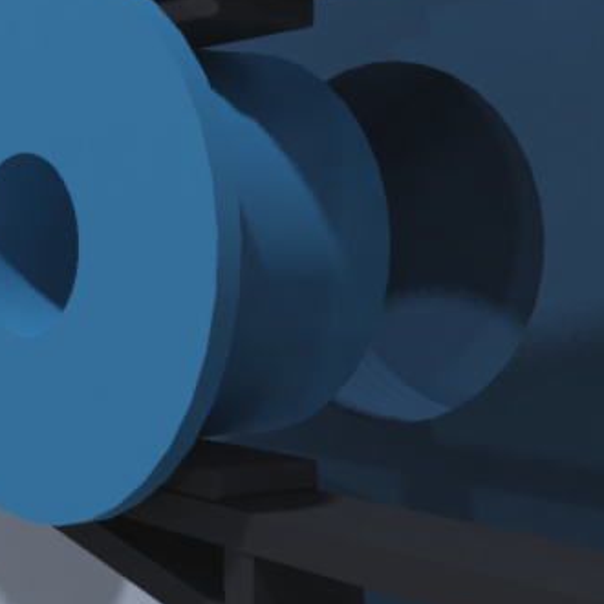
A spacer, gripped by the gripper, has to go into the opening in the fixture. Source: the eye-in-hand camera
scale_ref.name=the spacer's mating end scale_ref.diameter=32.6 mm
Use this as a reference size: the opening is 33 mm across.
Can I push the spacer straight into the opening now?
Yes. It's lined up and straight, so guide it straight in.
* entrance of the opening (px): (376,242)
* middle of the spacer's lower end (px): (234,242)
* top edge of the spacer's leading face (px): (232,54)
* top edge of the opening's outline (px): (374,62)
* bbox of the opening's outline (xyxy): [246, 61, 543, 422]
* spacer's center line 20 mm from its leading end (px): (41,244)
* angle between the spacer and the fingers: 90°
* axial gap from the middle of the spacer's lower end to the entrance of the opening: 1.7 cm
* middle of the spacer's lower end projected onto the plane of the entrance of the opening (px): (376,242)
